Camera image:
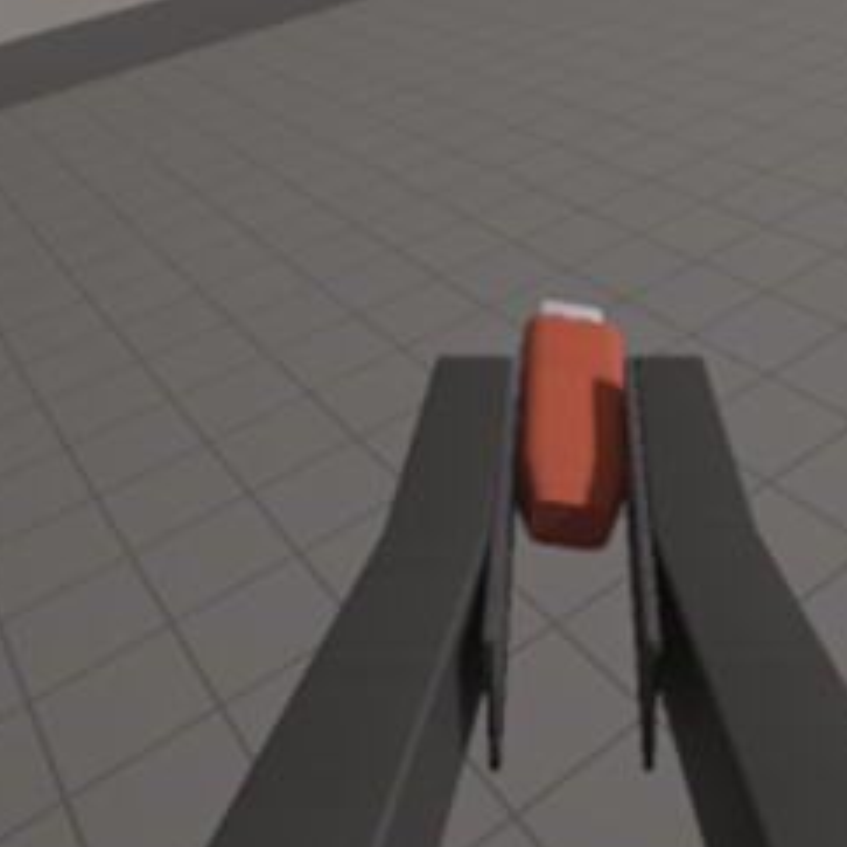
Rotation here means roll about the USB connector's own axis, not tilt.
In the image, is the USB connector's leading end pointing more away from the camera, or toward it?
away

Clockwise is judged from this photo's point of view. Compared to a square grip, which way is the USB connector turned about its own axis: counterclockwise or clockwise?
clockwise

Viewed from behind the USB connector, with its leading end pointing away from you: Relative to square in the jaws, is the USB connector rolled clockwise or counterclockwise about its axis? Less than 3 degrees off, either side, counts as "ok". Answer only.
clockwise

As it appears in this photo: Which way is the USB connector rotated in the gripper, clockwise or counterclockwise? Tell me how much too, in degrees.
11 degrees clockwise
